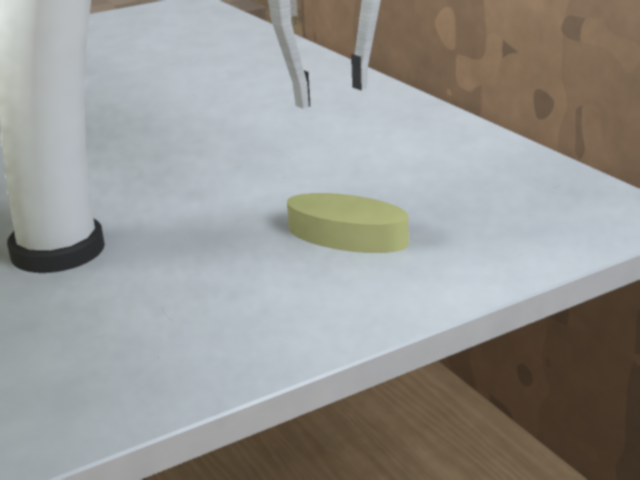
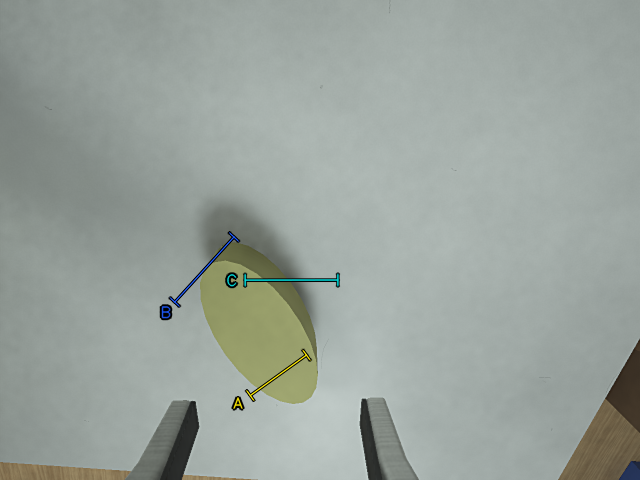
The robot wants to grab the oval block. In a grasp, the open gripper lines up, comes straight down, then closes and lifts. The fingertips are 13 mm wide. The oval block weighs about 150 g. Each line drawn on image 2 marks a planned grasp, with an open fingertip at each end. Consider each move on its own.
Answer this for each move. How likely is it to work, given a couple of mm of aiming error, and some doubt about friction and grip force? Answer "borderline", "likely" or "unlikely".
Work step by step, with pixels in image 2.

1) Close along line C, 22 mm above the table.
Open fingertips: (245, 280) and (337, 279)
Way in: a finger hits the oval block at (241, 277).
Answer: unlikely

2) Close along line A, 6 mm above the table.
Open fingertips: (250, 395) and (306, 355)
Way in: a finger hits the oval block at (312, 381).
Answer: unlikely
